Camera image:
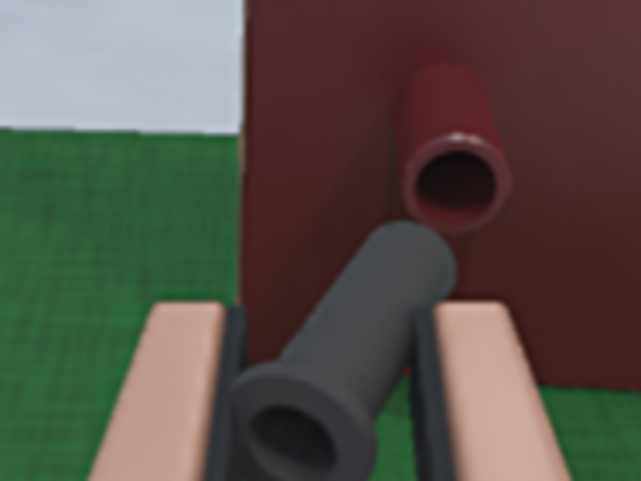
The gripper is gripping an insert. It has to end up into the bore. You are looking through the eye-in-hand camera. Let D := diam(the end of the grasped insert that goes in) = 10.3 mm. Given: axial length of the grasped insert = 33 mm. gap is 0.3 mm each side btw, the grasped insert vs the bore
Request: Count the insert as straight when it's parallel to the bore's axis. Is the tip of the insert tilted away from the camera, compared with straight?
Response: Yes
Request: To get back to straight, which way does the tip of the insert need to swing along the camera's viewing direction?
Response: Toward the camera
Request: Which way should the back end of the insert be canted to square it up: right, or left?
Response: It should be canted right.
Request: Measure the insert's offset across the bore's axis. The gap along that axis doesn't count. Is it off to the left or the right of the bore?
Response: left
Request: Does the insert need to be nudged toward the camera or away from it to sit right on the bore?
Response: Away from it
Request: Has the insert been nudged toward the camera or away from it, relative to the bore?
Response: Toward it
